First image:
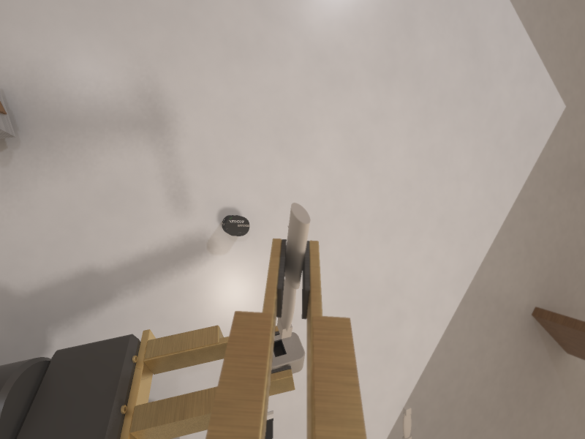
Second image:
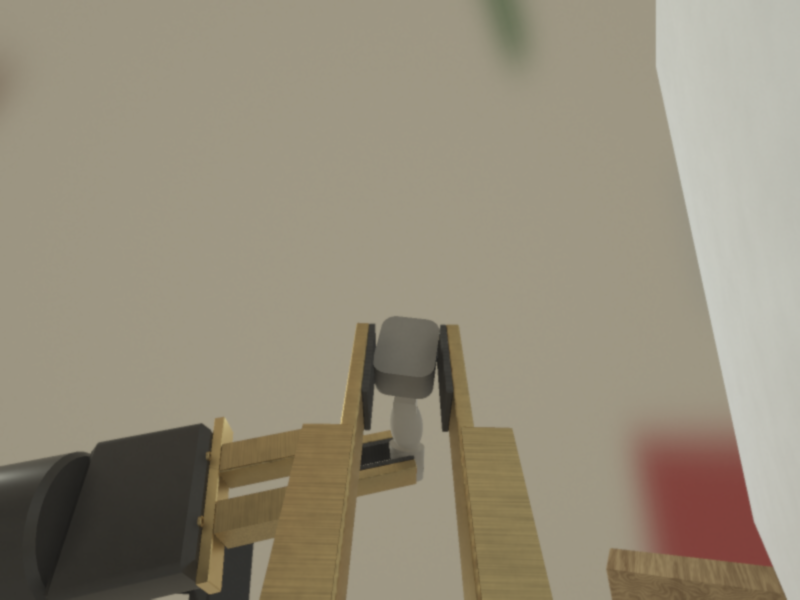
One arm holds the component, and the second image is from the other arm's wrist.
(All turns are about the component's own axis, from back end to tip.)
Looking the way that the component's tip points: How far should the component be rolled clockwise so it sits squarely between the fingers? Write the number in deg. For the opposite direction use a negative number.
20.9
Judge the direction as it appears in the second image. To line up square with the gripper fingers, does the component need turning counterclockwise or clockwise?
counterclockwise
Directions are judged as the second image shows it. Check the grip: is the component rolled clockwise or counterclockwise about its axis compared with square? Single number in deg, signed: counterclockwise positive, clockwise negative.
-20.9
